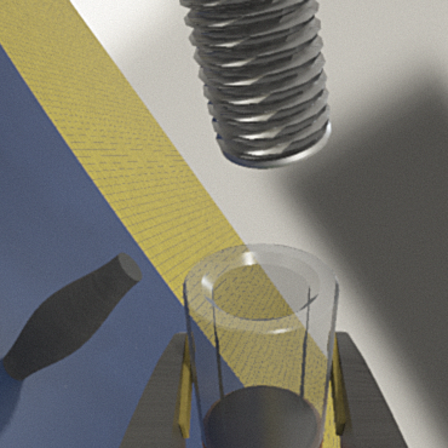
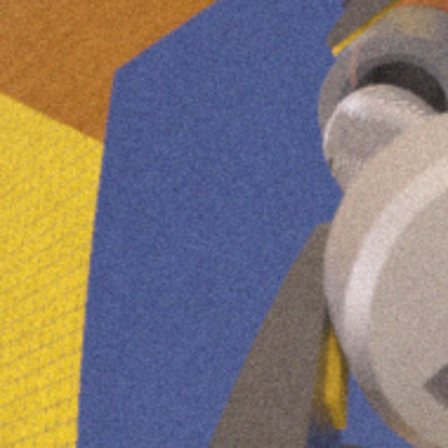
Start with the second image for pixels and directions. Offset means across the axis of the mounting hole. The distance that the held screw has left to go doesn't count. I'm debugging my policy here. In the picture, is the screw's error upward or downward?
Upward
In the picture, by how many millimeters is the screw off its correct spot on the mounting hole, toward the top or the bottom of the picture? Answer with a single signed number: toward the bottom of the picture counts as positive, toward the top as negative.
-2.8 mm
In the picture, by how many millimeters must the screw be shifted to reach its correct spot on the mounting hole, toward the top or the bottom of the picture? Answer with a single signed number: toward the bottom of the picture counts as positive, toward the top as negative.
+2.8 mm
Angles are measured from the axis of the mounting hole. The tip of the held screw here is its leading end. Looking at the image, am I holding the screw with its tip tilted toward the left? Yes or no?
Yes
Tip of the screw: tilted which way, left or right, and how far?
18° to the left
